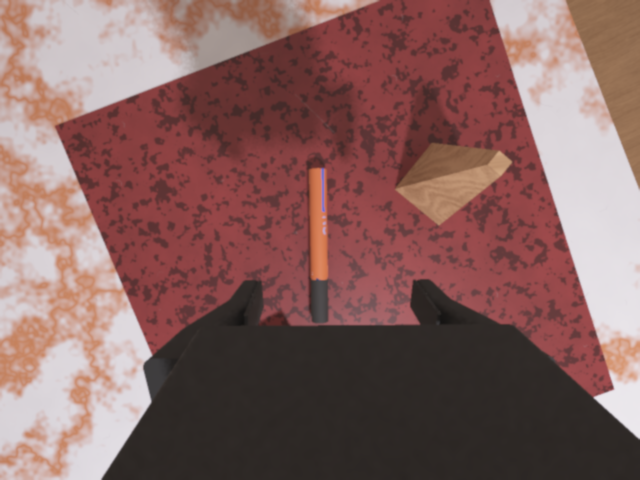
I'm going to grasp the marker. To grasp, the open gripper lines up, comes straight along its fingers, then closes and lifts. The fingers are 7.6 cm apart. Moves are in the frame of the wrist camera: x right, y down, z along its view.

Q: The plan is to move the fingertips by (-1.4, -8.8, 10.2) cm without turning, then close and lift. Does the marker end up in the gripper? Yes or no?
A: No

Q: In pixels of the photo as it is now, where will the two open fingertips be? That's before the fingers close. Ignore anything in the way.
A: (270, 170) and (356, 170)

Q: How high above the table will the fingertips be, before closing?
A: 1.7 cm
